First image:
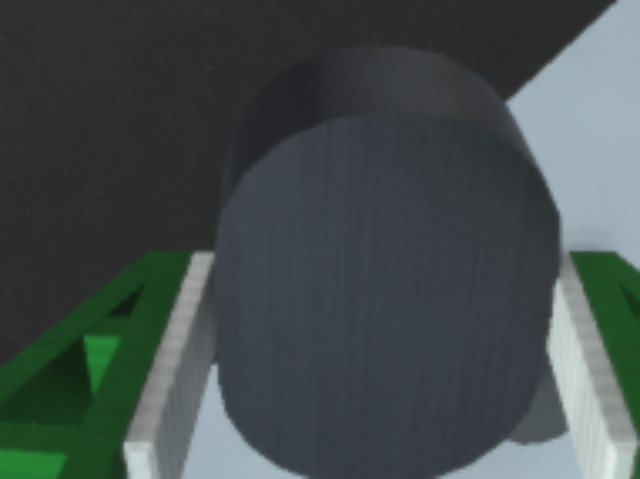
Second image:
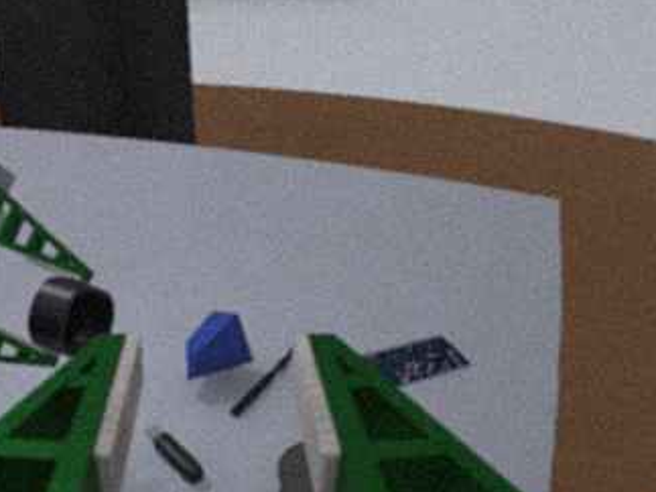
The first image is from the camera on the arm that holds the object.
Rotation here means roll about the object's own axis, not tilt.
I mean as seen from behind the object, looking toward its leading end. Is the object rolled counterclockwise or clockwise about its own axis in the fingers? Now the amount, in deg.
clockwise, 3°
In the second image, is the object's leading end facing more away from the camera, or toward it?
toward
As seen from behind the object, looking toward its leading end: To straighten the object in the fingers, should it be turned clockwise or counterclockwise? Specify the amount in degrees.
counterclockwise, 3°
